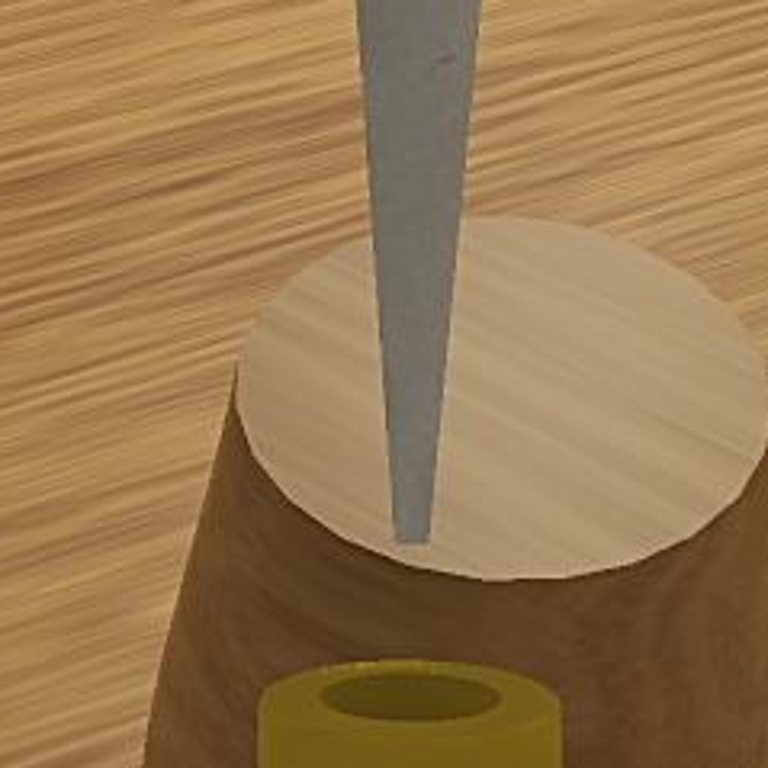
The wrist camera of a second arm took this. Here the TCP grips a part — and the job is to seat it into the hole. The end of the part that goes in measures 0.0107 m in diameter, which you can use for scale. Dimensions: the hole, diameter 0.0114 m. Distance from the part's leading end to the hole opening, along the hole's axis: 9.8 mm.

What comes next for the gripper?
It's lined up and straight, so slide it straight in.
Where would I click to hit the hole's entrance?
[410, 696]
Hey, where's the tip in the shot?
[411, 542]
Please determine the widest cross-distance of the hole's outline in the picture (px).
182
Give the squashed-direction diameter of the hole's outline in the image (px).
48
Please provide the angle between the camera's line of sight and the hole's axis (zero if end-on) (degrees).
75
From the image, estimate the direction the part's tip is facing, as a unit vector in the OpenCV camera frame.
[-0.01, 0.99, 0.16]
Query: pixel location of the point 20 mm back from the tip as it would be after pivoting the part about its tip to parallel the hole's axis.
[415, 215]
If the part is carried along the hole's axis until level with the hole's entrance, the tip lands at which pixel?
[409, 696]
